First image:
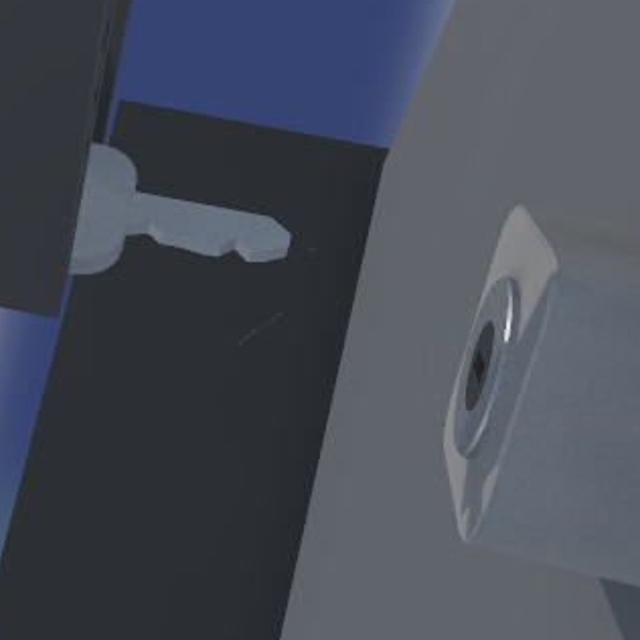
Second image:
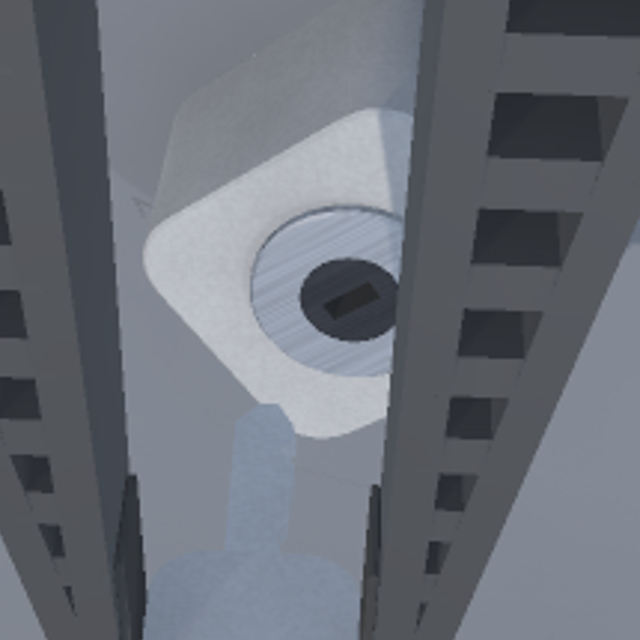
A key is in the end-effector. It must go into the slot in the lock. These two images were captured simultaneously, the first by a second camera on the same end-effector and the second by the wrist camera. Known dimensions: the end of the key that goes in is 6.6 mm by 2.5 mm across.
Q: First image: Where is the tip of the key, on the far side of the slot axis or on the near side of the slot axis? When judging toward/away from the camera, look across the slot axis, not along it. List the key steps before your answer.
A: The first image: tip at (288, 245), slot at (479, 366)
The second image: tip at (268, 412), slot at (351, 300)
Let g be the gap along the axis, d the offset away from the first image's camera, and s the offset downward in the first image
s ≈ -10.6 mm
In the first image it looks 27.3 mm out along the axis: 0.98 g + 0.18 d + 0.01 s = 27.3
In the second image it looks -7.1 mm across the axis (right is positive): -0.54 d + 0.84 s = -7.1
Solving: g = 28.6 mm, d = -3.3 mm
So: Near side
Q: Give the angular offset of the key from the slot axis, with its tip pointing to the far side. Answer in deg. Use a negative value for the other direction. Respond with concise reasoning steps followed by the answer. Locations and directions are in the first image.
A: If it were straight, the key would be seen about 90° from end-on
It's seen about 84° from end-on
Its tail end leans 90 - 84 = 6° to the near side, so its tip points to the far side
So: 6
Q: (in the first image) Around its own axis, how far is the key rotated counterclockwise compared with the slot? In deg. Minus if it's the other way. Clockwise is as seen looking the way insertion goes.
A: -37
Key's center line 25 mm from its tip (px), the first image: (109, 211)
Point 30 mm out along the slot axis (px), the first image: (259, 317)
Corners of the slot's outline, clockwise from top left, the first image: (479, 348), (485, 365), (479, 384), (473, 366)
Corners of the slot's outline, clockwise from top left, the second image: (321, 304), (368, 281), (381, 297), (334, 320)
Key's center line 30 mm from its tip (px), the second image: (252, 624)
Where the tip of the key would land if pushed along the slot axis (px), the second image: (299, 234)
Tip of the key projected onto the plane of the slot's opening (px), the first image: (503, 289)
